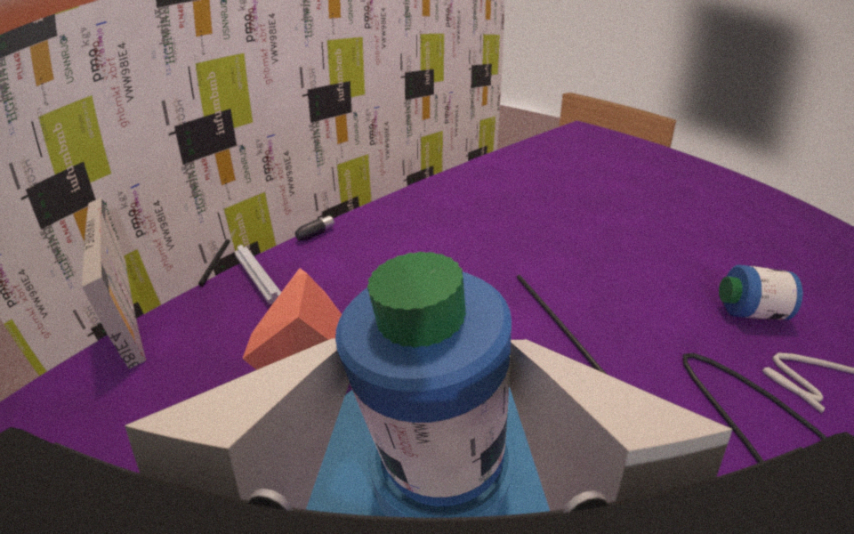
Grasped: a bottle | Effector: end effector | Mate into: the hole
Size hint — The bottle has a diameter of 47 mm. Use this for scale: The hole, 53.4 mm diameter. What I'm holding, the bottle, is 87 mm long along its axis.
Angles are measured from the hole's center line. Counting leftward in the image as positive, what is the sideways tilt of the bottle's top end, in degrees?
7°

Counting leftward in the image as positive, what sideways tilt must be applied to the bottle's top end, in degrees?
-7°

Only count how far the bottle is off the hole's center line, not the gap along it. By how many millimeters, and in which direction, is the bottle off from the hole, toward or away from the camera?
6.4 mm toward the camera
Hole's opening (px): (442, 454)
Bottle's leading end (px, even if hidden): (444, 454)
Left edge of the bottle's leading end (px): (391, 453)
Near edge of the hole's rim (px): (437, 510)
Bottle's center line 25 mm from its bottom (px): (438, 420)
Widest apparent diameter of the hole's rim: 124 px
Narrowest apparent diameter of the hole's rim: 105 px
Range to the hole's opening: 17.7 cm
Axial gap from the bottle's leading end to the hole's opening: 12.3 mm
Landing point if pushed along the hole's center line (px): (443, 467)
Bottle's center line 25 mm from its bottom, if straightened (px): (447, 421)
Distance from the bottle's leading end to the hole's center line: 6.5 mm
